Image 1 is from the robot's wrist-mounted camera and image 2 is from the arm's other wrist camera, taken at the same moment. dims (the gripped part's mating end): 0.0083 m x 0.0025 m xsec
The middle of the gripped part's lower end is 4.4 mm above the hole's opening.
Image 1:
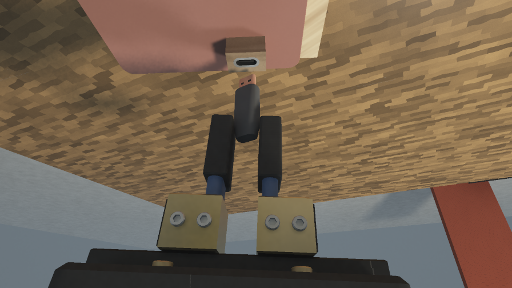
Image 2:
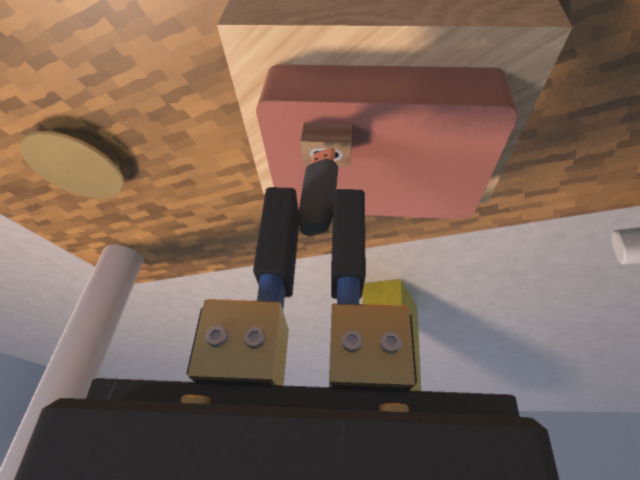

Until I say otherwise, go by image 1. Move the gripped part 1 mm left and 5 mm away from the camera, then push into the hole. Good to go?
No. That move goes the wrong way. Turn the gripped part 28 degrees clockwise, as seen from its back end. Shift the gripped part 1 mm left and 5 mm towards the camera. Then guide it straight in.

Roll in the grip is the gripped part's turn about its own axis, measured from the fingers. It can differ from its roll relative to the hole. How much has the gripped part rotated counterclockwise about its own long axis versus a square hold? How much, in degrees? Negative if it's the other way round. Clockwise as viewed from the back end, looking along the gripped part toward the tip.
30
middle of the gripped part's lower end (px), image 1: (247, 78)
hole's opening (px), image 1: (246, 62)
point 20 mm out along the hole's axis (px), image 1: (246, 98)
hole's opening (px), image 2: (326, 154)
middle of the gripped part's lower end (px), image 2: (323, 152)
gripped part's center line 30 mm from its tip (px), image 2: (314, 225)
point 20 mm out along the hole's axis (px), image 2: (320, 198)
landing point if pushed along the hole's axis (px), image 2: (325, 143)
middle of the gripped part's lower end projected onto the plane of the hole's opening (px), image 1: (247, 70)

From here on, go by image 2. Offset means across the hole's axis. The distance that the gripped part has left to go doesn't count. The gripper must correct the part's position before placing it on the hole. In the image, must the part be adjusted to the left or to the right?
To the right
